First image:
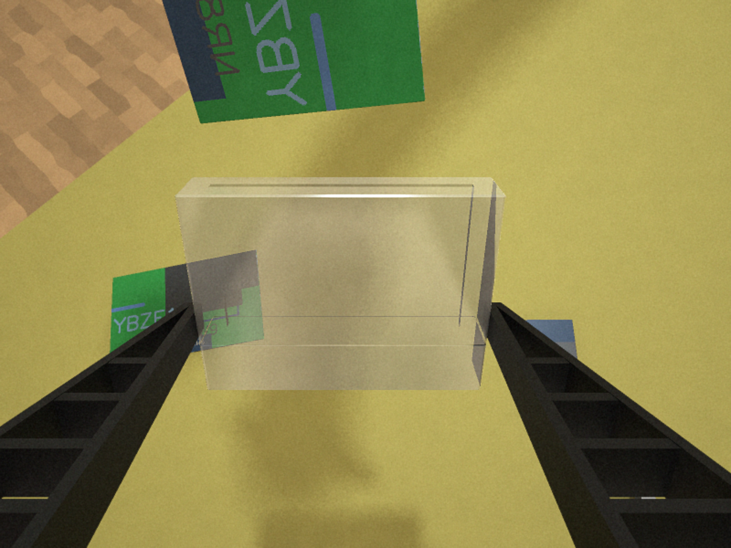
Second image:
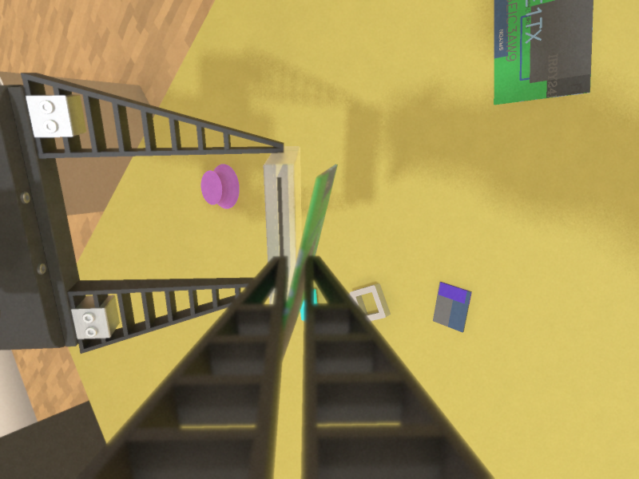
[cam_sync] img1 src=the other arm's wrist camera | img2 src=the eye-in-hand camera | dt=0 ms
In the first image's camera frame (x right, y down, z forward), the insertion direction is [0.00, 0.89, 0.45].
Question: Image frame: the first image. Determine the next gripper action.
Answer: Tilt the gripped plastic card's back end 9 degrees right and 3 degrees to the far side, pivoting on its tip. Roll it 13 degrees counterclockwise, as seen from its back end. Move the gripped plastic card 0.71 cm right and 1.74 cm to the near side. Then slide it straight in.

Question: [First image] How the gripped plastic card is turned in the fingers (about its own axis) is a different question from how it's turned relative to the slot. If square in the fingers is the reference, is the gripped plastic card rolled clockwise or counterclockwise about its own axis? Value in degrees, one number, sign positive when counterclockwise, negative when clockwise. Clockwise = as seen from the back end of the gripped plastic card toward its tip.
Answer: -14
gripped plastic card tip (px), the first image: (306, 112)
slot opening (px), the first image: (341, 185)
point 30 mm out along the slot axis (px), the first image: (338, 26)
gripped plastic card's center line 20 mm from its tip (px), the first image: (286, 16)
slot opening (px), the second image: (281, 240)
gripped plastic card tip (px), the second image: (320, 230)
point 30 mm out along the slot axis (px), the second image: (274, 268)
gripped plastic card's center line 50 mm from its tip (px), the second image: (307, 260)
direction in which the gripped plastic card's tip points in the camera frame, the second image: [0.09, -0.19, 0.98]
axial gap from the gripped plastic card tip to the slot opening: 1.17 cm
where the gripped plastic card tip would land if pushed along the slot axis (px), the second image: (320, 222)
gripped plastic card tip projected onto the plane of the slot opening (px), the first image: (308, 163)

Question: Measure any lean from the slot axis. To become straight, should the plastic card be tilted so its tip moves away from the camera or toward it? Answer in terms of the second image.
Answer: It should be tilted so its tip moves toward the camera.

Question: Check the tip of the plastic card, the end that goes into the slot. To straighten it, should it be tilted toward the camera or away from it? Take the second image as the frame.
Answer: Toward the camera
